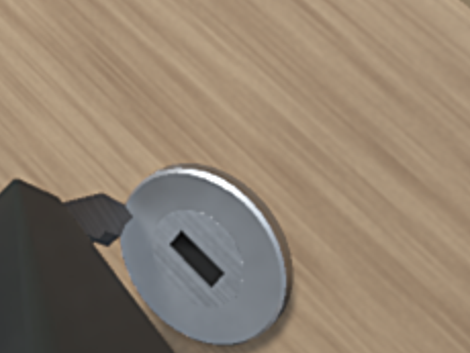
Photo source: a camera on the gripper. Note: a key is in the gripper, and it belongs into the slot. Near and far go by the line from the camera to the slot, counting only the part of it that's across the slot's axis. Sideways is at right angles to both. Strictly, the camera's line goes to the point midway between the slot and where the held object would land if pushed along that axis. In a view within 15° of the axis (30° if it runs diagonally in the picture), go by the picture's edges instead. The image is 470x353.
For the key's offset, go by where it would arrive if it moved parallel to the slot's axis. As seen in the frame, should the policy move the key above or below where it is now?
Below

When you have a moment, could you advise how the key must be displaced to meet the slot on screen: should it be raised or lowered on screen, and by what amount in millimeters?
Lowered, 9.3 mm

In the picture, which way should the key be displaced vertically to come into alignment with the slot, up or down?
Down

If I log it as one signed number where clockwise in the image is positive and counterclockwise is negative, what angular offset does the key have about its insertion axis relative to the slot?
7°

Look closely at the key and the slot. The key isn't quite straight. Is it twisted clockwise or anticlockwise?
clockwise

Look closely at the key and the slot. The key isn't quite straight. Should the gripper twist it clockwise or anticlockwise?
anticlockwise

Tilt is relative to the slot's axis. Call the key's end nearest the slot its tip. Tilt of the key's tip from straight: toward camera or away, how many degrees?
Away, 11°

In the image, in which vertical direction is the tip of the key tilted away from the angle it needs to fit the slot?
Down

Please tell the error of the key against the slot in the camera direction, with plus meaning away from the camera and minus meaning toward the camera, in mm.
+3.6 mm

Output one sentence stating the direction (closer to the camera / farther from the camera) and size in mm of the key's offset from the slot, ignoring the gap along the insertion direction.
The key is 3.6 mm farther from the camera.

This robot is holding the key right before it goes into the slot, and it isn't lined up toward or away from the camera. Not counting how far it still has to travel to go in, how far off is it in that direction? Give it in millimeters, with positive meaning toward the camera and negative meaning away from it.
-3.6 mm
